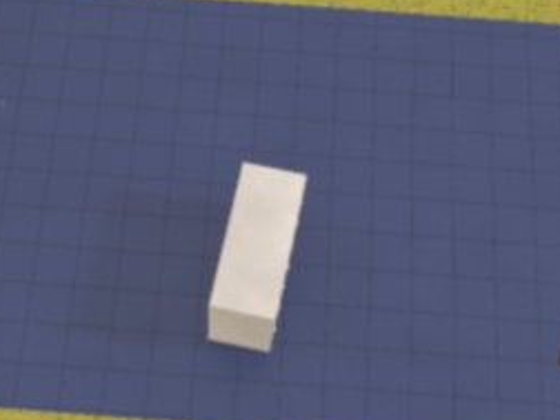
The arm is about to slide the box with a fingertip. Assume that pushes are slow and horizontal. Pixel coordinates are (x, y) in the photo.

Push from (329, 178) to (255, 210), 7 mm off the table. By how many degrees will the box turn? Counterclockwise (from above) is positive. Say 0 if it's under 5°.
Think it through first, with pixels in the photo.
In the photo, it goes mostly left.
The center of mass is at (256, 258). Projected to the push's height, it's at (255, 270).
The push's line passes above the center of mass.
Pushing left, above the center of mass, turns it counterclockwise.
Answer: 18
